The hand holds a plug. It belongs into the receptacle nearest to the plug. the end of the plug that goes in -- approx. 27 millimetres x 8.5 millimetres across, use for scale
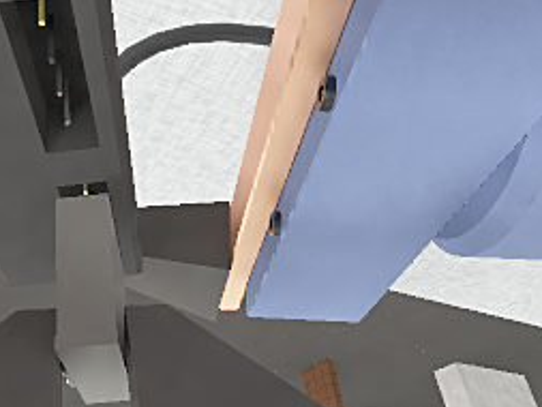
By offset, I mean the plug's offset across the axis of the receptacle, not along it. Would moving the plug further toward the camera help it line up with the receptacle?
No
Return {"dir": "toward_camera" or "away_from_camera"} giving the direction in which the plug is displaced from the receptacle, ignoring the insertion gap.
{"dir": "toward_camera"}
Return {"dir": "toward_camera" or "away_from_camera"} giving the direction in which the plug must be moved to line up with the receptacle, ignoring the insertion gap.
{"dir": "away_from_camera"}
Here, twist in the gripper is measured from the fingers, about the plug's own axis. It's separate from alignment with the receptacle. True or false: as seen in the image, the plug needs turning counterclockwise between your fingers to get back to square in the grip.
False
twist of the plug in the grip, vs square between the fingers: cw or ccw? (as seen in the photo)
ccw
